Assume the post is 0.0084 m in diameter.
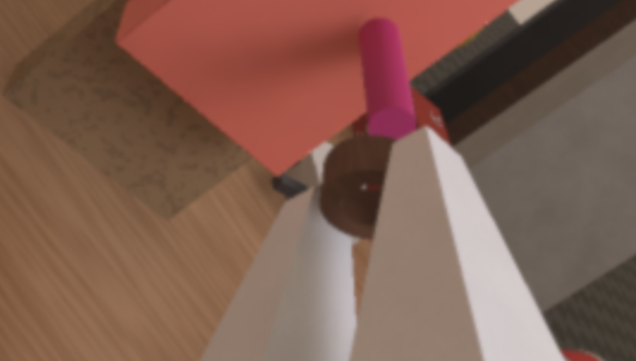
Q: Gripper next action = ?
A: Swing the held ring's tail end 7 degrees right and 7 degrees closer to the camera, pivoting on its leading end. Shift the held ring 4.1 mm right and 3.4 mm farther from the camera. Then guide it straight on.
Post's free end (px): [392, 126]
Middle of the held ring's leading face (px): [373, 169]
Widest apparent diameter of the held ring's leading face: 101 px
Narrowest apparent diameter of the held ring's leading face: 69 px
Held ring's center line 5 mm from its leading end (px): [372, 194]
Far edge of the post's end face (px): [394, 145]
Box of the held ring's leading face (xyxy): [323, 133, 423, 202]
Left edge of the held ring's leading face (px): [323, 170]
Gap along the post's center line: 13.7 mm
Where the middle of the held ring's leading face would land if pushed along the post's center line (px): [367, 114]
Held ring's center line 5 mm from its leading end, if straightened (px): [375, 191]
